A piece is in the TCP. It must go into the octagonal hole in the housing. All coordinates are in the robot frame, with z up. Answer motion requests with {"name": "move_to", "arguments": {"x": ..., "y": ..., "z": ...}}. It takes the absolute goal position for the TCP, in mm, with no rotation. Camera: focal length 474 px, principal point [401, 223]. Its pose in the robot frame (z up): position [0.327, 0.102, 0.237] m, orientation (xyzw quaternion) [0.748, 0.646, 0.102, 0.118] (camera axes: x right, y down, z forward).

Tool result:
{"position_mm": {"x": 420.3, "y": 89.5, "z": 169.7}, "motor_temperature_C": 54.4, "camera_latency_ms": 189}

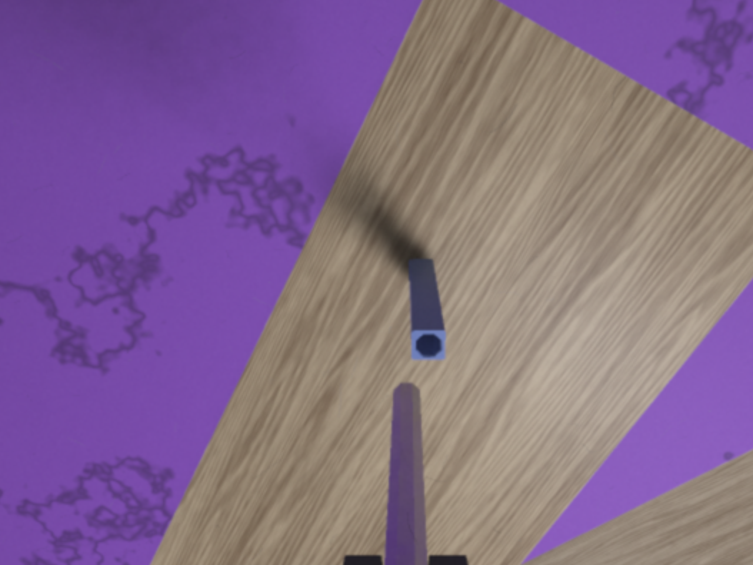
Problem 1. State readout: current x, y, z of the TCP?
{"x": 420.3, "y": 89.5, "z": 169.7}
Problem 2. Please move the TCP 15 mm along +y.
{"name": "move_to", "arguments": {"x": 420.3, "y": 104.5, "z": 169.7}}
